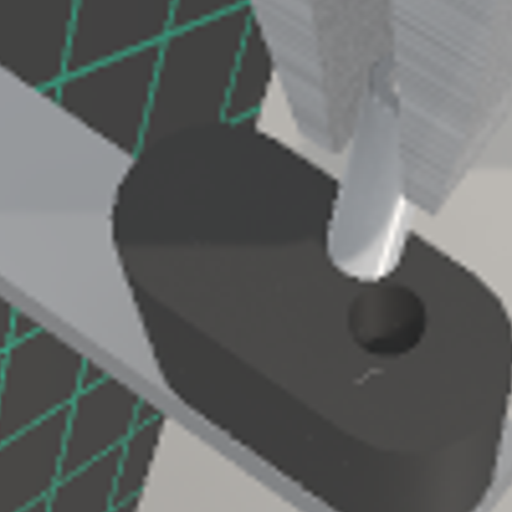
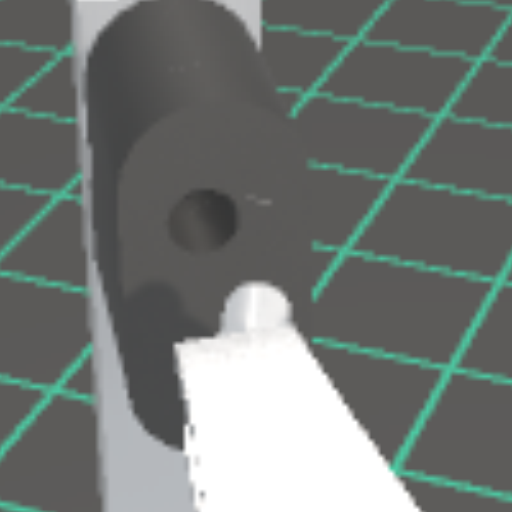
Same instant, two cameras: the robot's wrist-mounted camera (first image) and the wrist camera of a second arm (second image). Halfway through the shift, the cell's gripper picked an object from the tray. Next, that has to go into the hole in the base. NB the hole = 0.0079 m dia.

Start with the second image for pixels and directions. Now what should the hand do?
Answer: Swing the object's tail end 13 degrees right and 7 degrees away from the camera, pivoting on its tip. Shift the object 2.1 mm left and 1.5 mm toward the camera. Then push it straight in.
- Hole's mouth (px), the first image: (387, 319)
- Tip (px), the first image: (363, 247)
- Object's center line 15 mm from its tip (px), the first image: (397, 130)
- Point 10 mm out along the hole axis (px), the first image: (387, 272)
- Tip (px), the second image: (257, 311)
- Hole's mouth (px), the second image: (203, 221)
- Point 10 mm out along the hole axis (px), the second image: (220, 269)
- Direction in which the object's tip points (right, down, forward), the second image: [0.06, -0.39, 0.92]
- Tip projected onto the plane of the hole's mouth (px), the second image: (225, 226)
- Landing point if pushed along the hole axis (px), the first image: (366, 332)

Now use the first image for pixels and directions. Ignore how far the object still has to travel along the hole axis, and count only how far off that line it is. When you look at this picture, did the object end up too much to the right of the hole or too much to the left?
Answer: left

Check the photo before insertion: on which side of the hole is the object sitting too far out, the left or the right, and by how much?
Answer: The left, 2.1 mm
